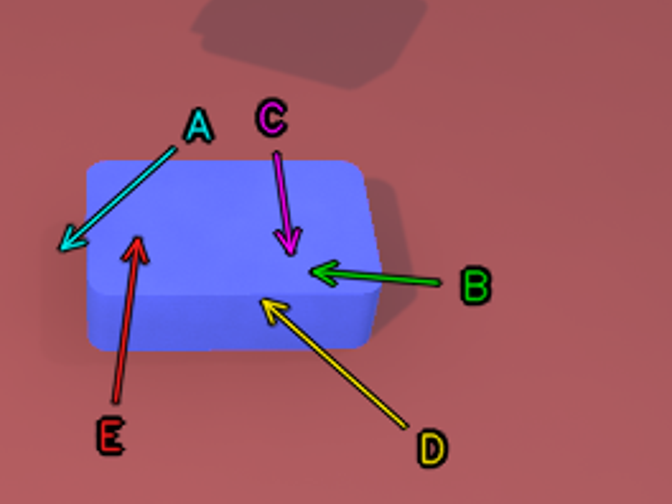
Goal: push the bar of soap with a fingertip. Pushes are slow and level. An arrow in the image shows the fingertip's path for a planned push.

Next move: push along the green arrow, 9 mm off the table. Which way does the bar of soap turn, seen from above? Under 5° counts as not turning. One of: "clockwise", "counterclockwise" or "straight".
straight
